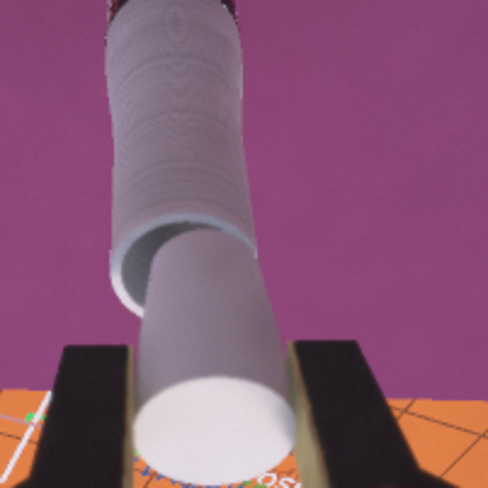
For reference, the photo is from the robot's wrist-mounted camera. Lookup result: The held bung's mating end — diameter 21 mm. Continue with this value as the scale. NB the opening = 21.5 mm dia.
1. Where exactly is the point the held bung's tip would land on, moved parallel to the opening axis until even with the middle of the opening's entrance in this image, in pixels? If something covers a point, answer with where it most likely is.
(202, 247)

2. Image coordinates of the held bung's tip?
(204, 272)

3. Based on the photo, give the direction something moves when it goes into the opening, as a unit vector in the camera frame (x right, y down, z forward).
[-0.01, -0.69, 0.72]

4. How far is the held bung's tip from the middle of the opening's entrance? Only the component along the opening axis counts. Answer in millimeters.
6 mm

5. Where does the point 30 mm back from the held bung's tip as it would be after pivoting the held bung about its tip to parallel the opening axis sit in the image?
(214, 411)

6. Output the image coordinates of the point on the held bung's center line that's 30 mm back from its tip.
(213, 411)

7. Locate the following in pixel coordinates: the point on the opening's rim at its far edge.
(188, 319)

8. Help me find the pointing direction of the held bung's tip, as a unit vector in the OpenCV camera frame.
[-0.01, -0.69, 0.72]

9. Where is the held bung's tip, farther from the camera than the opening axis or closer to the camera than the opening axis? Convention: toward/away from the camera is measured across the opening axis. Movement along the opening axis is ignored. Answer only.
closer

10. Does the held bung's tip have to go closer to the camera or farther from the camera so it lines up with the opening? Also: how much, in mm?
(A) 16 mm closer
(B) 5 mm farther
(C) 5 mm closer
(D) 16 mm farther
B

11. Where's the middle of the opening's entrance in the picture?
(184, 272)
